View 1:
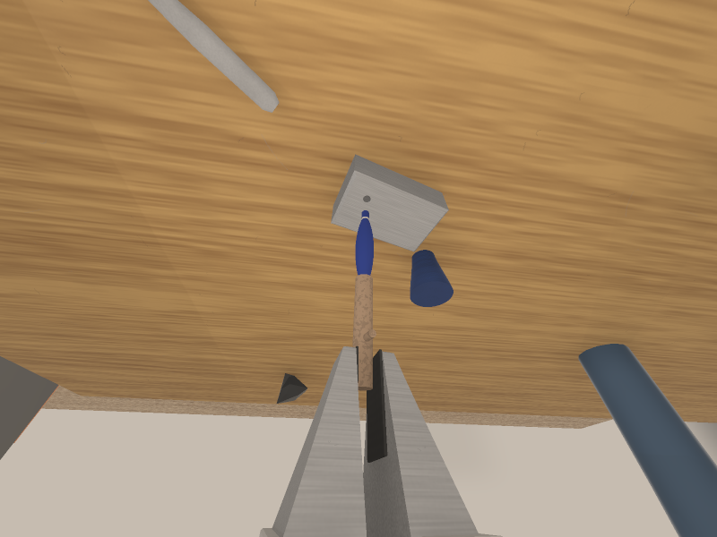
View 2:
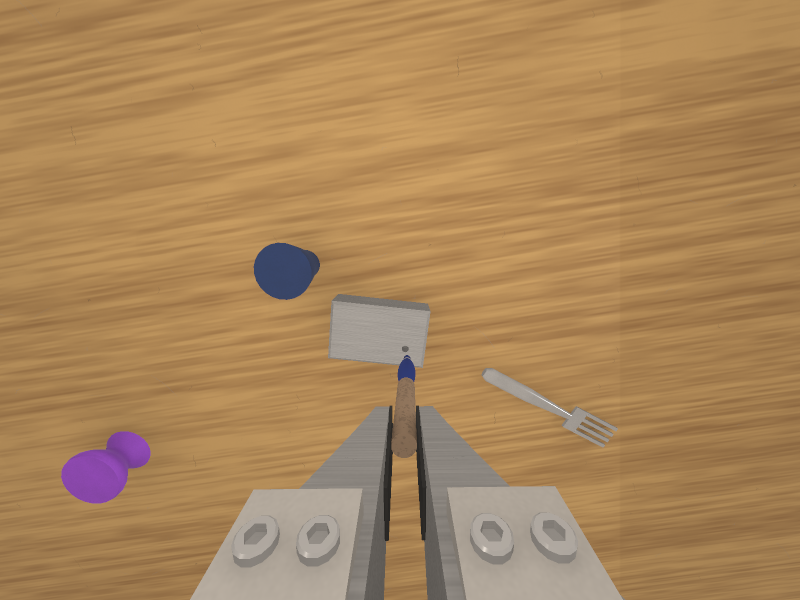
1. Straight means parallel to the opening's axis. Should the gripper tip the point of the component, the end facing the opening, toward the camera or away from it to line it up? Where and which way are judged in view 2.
Toward the camera
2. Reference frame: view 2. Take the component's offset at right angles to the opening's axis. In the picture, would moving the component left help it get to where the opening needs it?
Yes
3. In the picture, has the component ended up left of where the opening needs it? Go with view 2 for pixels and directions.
No
